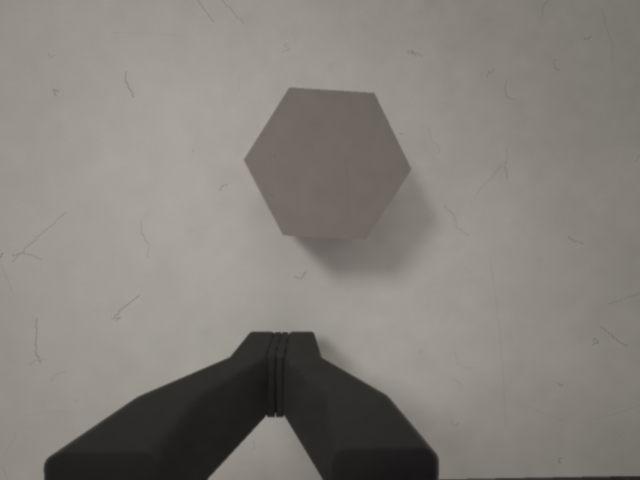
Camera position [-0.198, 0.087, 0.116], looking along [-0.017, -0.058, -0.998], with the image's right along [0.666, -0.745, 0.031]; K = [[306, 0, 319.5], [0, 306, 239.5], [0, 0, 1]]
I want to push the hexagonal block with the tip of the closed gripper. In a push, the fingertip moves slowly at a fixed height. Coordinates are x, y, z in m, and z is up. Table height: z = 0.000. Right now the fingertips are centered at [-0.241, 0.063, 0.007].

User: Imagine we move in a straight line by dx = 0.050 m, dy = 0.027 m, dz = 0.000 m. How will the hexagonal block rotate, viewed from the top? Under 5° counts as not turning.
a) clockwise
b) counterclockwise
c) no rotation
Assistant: c
